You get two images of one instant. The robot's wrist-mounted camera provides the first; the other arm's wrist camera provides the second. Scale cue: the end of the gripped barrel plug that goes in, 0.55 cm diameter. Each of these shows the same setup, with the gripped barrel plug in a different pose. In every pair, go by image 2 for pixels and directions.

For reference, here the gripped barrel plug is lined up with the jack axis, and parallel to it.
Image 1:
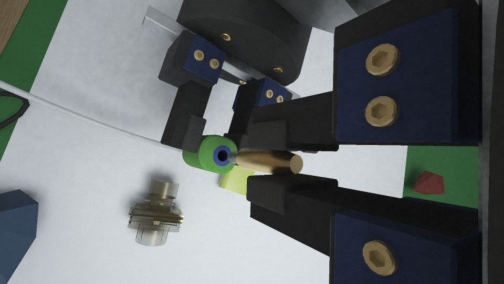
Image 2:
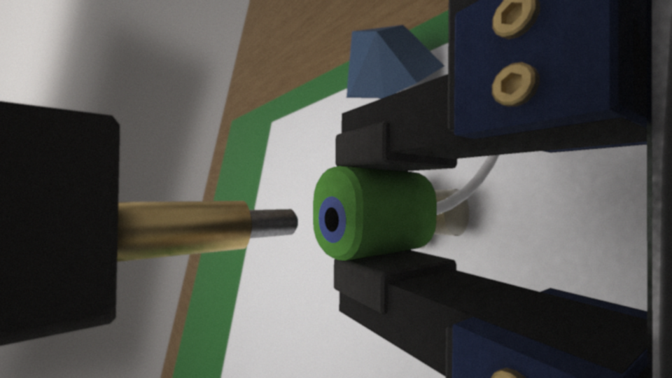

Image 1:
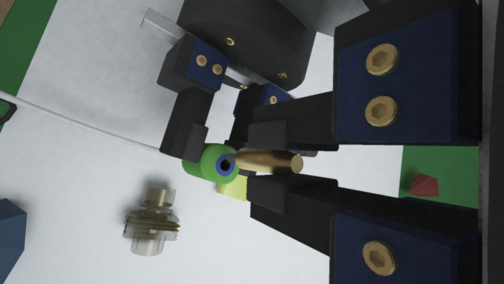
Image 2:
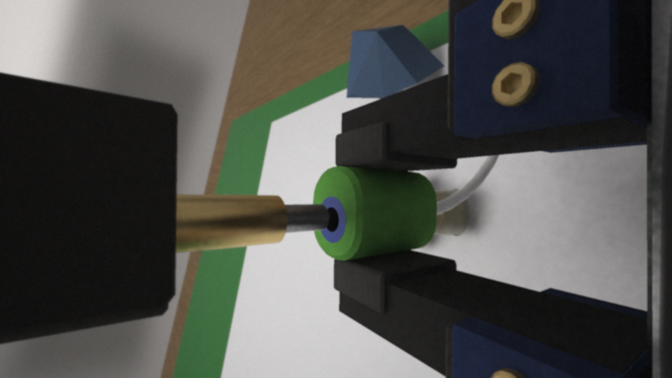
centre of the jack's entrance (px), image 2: [331, 219]
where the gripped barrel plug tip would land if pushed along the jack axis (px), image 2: [342, 216]
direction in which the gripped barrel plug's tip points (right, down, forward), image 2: [0.81, 0.02, 0.59]

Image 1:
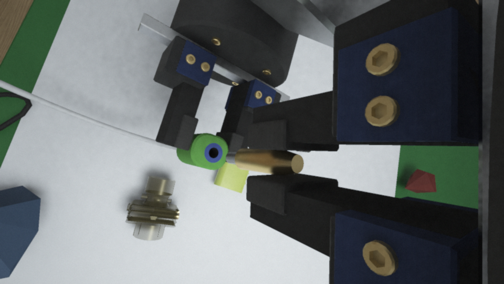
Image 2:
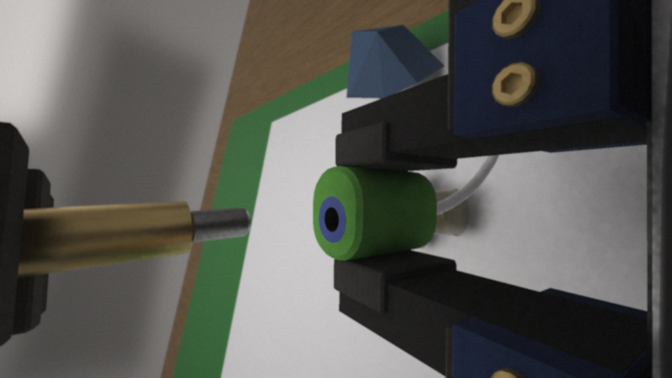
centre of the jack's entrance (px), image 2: [331, 219]
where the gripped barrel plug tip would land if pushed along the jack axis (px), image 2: [327, 217]
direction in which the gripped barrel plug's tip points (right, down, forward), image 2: [0.80, -0.02, 0.60]

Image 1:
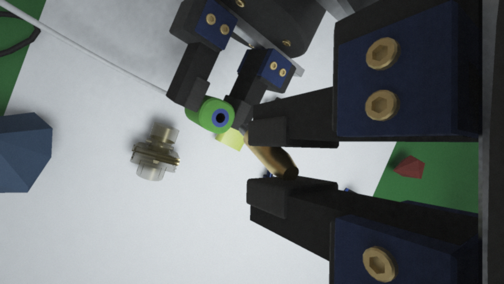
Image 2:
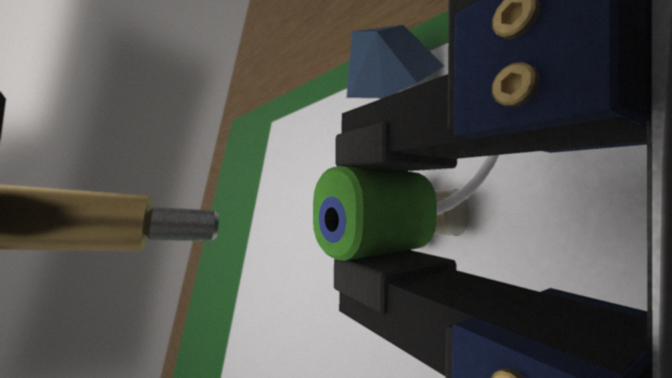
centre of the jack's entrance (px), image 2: [331, 219]
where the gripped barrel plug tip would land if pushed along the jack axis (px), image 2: [331, 219]
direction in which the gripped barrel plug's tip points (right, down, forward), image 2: [0.90, 0.10, 0.43]

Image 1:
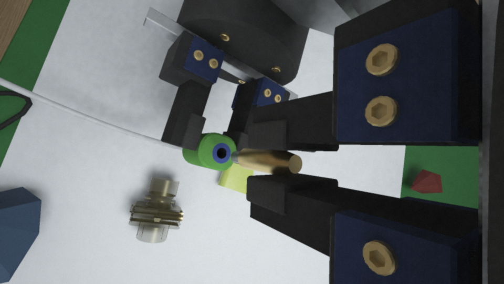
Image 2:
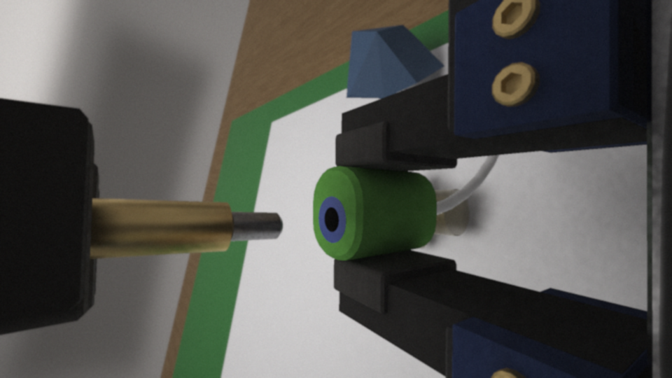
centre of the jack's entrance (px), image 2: [331, 219]
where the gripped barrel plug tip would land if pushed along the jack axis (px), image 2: [329, 222]
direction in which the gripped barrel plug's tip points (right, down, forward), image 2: [0.82, 0.06, 0.58]

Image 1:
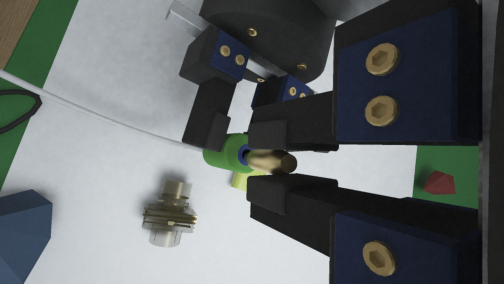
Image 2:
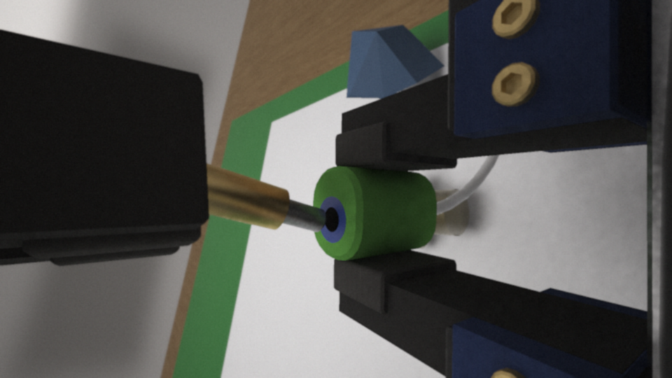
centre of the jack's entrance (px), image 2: [331, 219]
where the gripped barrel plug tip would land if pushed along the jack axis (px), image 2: [327, 220]
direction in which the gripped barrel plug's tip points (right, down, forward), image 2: [0.80, 0.29, 0.52]
